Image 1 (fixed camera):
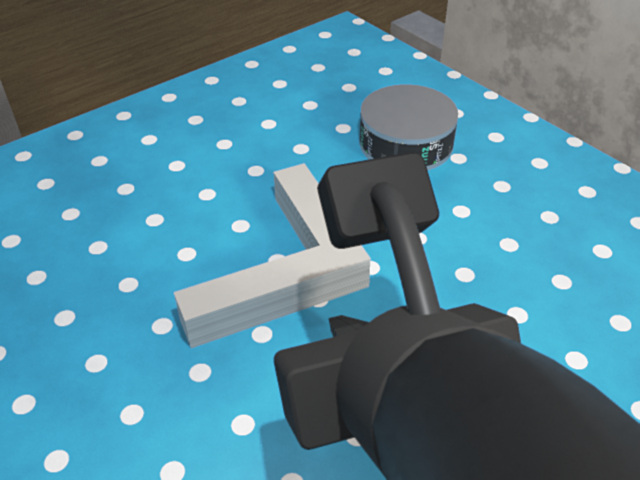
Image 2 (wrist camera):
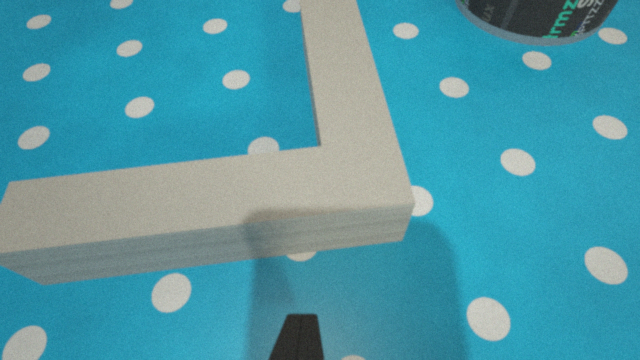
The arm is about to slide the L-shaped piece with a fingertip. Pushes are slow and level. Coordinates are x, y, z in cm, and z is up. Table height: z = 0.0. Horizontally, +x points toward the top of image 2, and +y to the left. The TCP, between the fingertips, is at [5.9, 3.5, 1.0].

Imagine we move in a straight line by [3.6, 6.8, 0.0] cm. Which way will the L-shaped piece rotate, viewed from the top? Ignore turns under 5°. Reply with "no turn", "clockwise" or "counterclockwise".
clockwise

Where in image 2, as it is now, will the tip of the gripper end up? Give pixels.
[124, 224]

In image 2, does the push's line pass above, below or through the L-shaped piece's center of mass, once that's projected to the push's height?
Below it

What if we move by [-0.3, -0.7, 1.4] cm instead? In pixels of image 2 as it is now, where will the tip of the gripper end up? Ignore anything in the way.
[325, 325]
